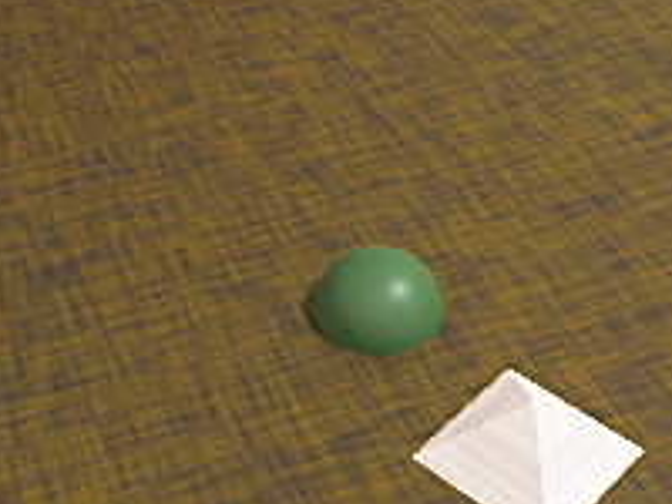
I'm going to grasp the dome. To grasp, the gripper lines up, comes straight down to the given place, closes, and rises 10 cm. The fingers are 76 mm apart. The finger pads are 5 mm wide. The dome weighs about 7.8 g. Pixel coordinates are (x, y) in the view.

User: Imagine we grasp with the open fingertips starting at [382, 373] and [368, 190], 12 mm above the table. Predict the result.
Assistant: It slips out of the fingers as they lift.
